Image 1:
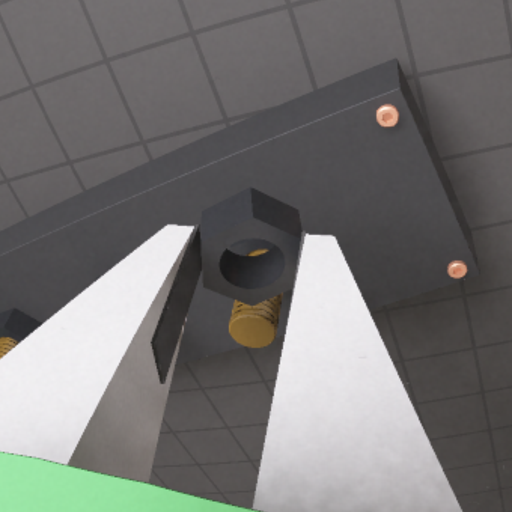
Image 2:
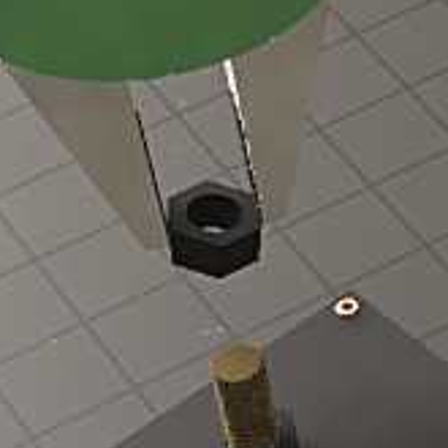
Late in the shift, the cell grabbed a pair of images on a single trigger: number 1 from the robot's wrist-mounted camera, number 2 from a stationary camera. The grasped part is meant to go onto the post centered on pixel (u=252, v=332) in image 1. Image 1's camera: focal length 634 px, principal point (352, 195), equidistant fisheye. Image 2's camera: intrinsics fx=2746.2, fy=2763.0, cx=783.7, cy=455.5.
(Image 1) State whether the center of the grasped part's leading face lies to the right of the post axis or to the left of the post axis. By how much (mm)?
5.2 mm left
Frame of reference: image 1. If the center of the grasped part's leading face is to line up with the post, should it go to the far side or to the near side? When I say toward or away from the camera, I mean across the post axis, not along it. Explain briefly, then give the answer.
Image 1: leading end at (249, 232), post at (252, 332)
Image 2: leading end at (212, 246), post at (236, 362)
Let g be the gap along the axis, d the offset away from image 1's camera, and s the offset to the right in image 1
s ≈ -5.2 mm
In image 1 it looks -19.8 mm out along the axis: 0.73 g + 0.68 d + 0.02 s = -19.8
In image 2 it looks 26.5 mm out along the axis: 0.7 g - 0.7 d - 0.12 s = 26.5
Solving: g = 3.9 mm, d = -33.1 mm
Answer: far side
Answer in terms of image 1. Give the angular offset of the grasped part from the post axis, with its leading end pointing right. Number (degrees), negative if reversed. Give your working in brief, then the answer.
Leading end at (249, 232)
10 mm back along its center line: (252, 263)
If it were straight, that would be at (241, 263)
The difference has a component of 10.2 px right
At about 5.25 px/mm, that's 10.2 / 5.25 = 1.9 mm
Its tail end leans asin(1.9 / 10) = 11° that way, so its leading end points left
Answer: -11
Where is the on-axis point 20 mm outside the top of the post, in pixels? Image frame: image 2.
(221, 298)
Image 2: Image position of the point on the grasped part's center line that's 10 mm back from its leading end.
(214, 213)
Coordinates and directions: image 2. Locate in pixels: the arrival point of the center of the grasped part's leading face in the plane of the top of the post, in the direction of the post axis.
(215, 259)
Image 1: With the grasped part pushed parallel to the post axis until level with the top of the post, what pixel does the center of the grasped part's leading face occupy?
(252, 220)
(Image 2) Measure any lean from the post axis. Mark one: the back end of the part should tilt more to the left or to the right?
left
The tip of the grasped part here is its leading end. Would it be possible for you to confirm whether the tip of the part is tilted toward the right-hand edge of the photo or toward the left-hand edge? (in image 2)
It is tilted toward the left-hand edge.
